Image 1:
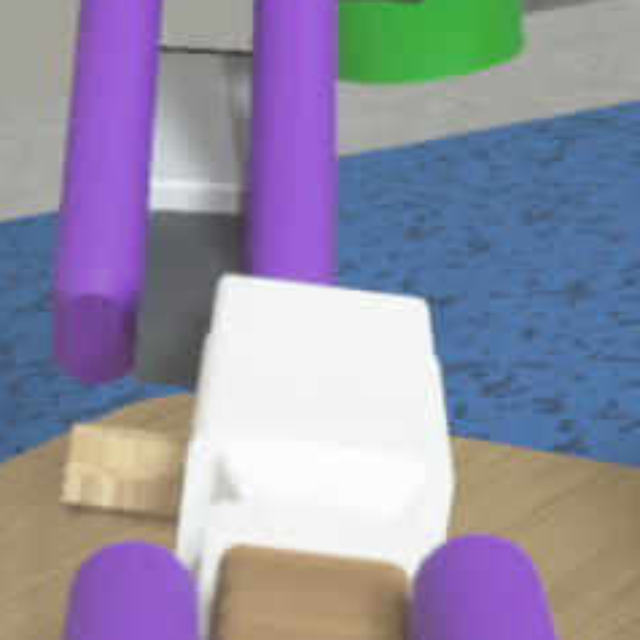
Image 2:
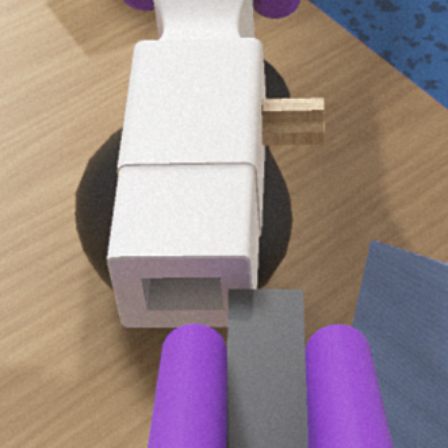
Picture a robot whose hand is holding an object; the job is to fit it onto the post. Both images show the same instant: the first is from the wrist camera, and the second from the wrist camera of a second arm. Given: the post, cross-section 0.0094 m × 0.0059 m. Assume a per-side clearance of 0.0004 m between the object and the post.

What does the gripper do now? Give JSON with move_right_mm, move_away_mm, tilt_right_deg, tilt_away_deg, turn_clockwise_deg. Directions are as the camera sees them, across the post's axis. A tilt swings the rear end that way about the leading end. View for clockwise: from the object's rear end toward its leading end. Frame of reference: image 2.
{"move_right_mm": 10.6, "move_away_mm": -0.3, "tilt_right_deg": -2, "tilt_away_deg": 0, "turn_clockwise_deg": -4}
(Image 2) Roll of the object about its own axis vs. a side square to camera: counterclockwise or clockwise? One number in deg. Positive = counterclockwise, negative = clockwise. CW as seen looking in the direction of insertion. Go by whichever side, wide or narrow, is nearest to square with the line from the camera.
-9
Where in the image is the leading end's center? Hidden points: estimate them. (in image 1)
(313, 366)
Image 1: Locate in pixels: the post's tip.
(190, 354)
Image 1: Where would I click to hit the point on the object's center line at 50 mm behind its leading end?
(308, 598)
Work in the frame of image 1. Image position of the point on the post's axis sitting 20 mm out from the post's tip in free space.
(186, 432)
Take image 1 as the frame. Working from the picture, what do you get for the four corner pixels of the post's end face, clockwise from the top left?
(137, 318), (246, 324), (242, 389), (134, 383)
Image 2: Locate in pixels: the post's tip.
(265, 303)
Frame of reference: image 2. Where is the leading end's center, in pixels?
(182, 294)
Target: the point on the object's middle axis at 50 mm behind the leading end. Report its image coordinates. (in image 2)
(205, 41)
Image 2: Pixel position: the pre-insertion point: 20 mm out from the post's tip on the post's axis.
(264, 190)
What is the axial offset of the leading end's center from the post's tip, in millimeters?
1.6 mm
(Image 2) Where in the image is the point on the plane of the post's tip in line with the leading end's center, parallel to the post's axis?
(182, 303)
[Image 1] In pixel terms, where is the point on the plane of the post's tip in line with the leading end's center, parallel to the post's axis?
(312, 360)
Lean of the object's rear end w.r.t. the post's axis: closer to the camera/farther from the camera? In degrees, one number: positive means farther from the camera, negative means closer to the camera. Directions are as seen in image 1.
0
